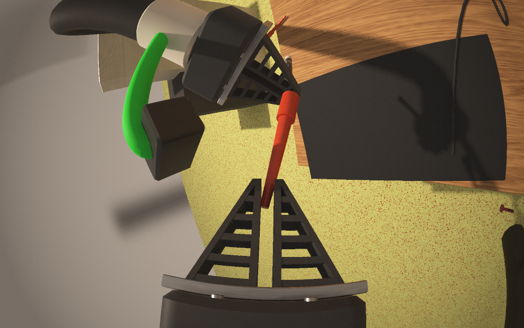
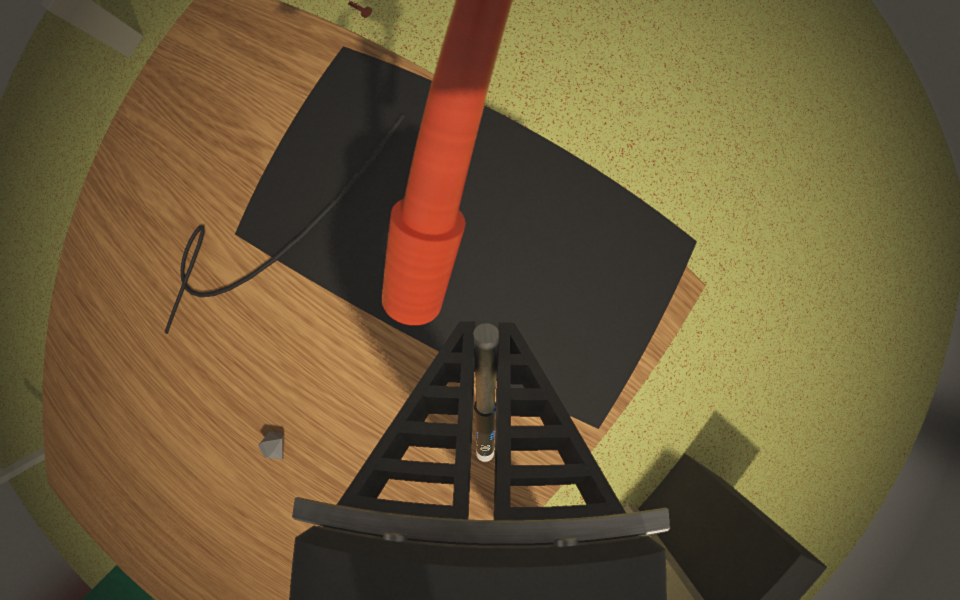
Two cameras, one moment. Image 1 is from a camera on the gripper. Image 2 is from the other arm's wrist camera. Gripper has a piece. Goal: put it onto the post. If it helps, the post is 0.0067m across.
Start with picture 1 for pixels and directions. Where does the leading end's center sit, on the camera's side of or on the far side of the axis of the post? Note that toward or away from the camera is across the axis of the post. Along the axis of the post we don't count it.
camera's side

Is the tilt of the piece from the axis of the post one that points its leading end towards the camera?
yes

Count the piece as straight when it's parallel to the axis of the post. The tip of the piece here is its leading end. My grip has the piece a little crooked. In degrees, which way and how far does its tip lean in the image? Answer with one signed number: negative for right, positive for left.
-9°

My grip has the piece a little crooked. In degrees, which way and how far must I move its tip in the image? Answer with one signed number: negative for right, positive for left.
9°
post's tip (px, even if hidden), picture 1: (288, 100)
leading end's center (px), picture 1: (290, 96)
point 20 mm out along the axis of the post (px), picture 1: (287, 114)
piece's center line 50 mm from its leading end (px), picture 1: (277, 154)
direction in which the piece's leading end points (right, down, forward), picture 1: [0.24, -0.88, 0.40]
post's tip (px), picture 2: (486, 333)
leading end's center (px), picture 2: (411, 301)
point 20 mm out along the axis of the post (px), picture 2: (486, 280)
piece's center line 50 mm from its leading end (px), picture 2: (468, 56)
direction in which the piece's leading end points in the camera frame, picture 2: [-0.26, 0.64, 0.72]
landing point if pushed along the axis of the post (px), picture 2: (424, 357)
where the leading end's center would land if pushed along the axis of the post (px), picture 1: (290, 83)
